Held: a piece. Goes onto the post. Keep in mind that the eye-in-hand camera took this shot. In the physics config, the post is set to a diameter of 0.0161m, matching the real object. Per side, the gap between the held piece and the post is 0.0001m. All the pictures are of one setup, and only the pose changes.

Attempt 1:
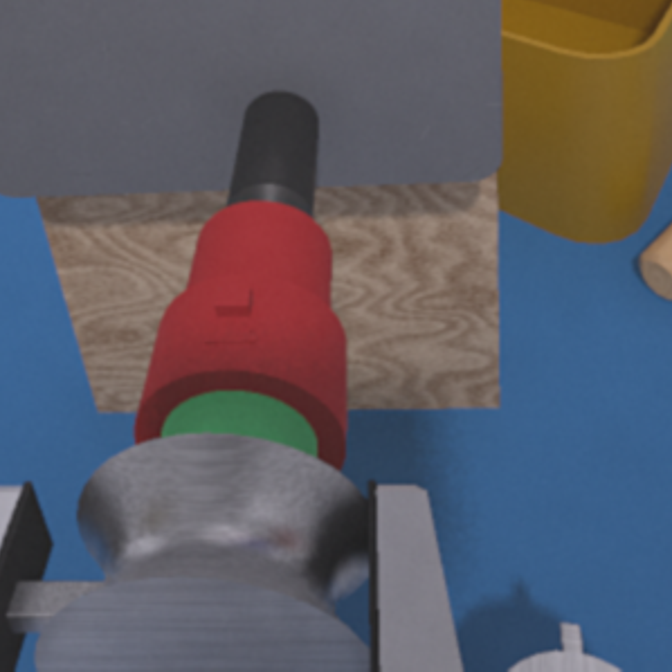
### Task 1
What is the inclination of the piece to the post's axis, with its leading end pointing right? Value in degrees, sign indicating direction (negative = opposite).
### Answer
0
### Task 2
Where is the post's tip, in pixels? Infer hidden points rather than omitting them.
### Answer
[267, 227]
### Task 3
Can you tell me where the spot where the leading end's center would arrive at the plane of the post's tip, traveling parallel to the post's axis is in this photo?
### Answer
[267, 227]

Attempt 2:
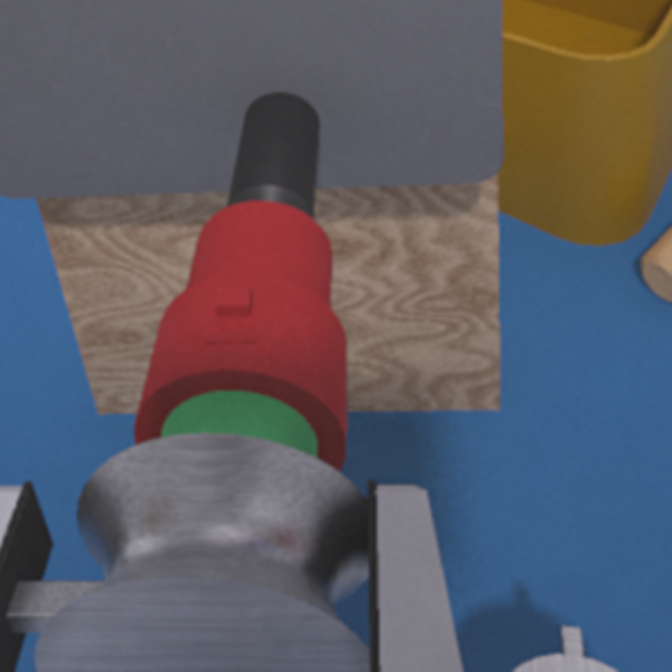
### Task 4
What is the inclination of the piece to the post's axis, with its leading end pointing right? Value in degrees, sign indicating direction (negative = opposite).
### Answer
0
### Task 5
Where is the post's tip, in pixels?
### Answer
[268, 229]
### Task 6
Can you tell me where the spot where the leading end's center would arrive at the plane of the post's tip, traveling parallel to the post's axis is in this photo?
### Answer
[267, 228]

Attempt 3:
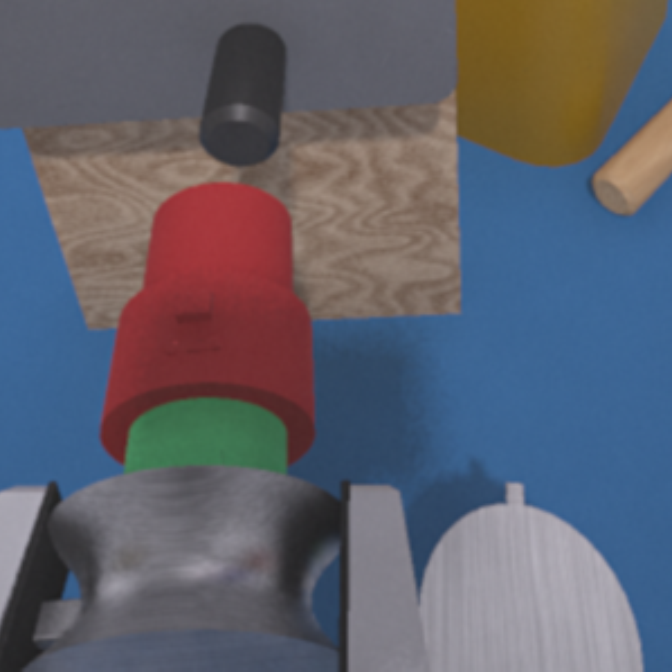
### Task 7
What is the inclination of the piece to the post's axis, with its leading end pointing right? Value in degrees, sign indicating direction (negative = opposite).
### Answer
-4
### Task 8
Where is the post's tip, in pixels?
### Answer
[238, 144]
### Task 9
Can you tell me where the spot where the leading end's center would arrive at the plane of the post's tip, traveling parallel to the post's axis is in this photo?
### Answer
[236, 134]

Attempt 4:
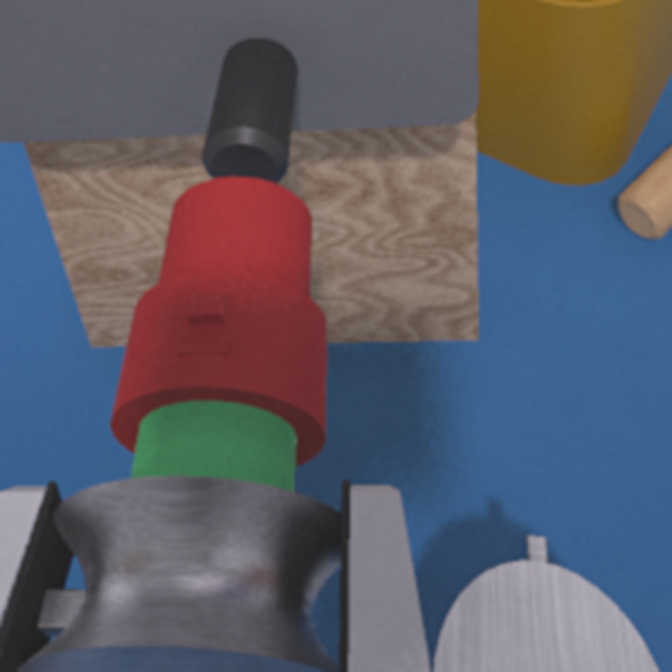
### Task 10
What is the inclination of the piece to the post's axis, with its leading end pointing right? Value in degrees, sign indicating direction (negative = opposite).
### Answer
-2
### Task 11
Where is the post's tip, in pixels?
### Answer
[243, 169]
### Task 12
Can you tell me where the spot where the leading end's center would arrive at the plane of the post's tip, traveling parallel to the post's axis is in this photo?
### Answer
[250, 163]

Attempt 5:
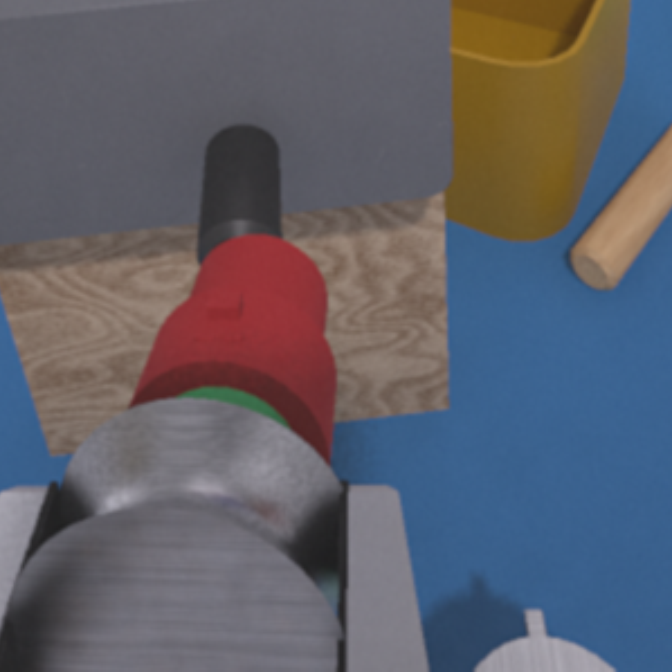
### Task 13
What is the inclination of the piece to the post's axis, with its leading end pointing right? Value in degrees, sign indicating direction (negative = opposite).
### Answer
10
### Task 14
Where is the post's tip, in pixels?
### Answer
[239, 262]
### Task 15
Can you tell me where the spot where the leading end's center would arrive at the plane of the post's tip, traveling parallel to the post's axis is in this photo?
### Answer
[261, 260]

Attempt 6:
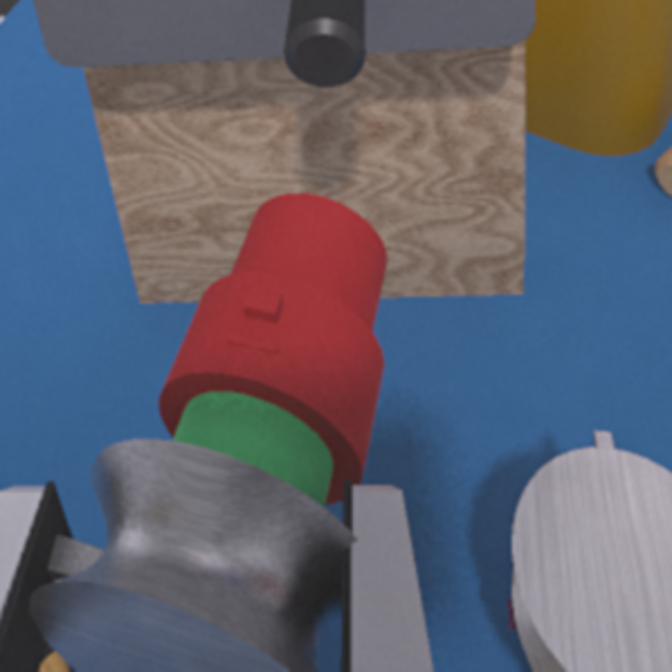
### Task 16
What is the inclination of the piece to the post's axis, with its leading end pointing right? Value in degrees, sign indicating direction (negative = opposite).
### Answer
13
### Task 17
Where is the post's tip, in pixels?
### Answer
[324, 60]
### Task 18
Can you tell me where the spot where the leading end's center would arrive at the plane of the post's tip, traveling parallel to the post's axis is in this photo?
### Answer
[325, 128]

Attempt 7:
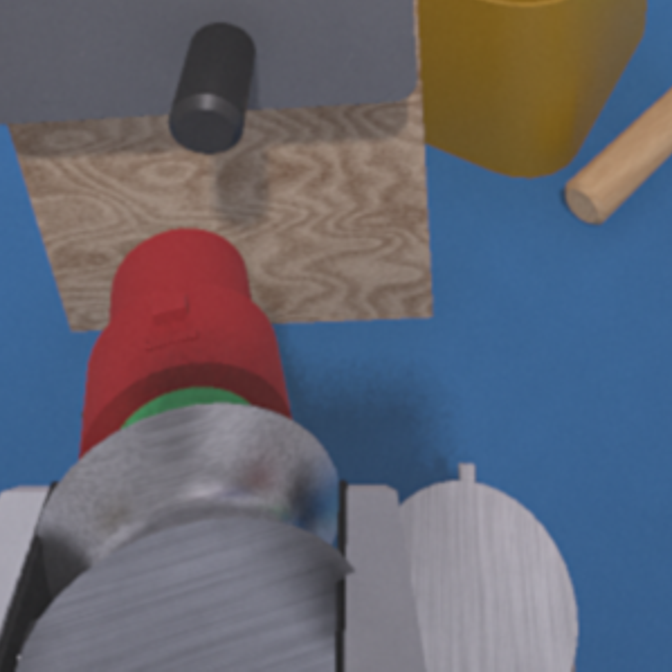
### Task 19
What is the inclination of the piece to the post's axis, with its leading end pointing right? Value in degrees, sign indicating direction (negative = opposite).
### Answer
-10
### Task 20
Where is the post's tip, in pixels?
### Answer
[204, 131]
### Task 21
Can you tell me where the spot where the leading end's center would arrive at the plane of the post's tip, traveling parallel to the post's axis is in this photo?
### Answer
[207, 154]
